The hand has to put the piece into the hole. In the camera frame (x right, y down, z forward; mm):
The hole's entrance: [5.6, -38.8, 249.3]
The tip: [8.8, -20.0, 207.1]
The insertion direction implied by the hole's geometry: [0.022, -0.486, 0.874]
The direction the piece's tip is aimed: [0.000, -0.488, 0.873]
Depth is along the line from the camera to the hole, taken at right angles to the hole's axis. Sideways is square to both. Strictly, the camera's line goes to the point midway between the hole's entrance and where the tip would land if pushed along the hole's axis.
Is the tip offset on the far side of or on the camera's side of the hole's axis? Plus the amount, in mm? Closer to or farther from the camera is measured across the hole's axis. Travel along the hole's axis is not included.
Camera's side, 4.0 mm

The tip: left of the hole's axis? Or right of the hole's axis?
Right

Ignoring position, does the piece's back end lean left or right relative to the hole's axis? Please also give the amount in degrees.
Right, 1 degree
